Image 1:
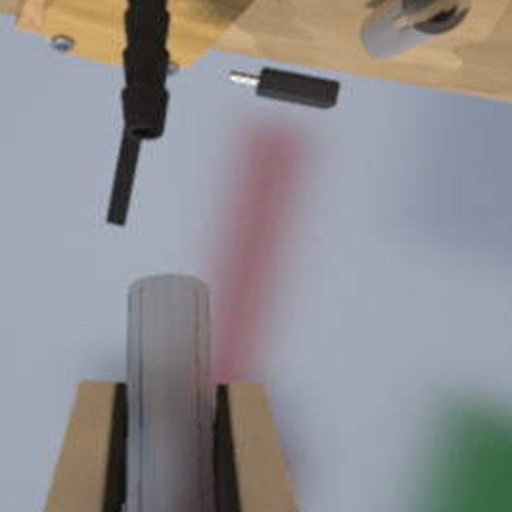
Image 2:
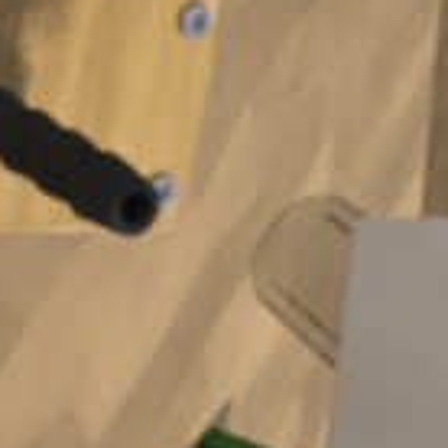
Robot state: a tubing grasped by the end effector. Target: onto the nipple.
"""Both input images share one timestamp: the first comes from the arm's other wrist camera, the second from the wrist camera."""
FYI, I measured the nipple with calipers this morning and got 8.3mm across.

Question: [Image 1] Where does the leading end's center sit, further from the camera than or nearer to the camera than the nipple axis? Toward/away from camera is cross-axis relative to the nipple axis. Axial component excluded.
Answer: Further
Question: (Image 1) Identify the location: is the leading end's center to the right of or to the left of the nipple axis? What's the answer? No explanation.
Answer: Right
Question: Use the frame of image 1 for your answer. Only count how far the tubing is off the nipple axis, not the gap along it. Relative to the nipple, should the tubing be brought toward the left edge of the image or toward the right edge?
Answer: It should be brought toward the left edge.
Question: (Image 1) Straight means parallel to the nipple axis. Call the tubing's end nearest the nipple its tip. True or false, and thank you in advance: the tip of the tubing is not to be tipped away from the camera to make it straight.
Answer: True
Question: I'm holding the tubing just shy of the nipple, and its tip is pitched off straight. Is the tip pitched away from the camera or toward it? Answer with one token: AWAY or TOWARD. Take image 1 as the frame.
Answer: AWAY
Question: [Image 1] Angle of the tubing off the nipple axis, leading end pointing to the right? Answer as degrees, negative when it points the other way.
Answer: -1
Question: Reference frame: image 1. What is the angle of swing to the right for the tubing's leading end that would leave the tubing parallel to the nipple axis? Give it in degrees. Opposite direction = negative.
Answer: 1
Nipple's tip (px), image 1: (144, 132)
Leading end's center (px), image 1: (168, 288)
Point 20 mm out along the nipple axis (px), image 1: (141, 249)
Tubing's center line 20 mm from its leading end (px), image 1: (169, 415)
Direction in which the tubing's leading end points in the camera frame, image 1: [-0.01, -0.90, 0.44]
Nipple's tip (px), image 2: (136, 209)
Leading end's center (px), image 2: (308, 256)
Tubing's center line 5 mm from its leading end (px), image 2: (337, 279)
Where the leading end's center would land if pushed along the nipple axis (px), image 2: (150, 164)
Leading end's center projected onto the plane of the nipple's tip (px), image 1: (170, 139)
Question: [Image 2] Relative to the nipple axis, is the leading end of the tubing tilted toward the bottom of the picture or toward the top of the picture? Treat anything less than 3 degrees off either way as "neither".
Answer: Up
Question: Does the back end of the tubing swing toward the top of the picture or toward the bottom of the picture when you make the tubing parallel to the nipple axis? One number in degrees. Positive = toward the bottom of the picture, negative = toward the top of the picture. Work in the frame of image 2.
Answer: -6
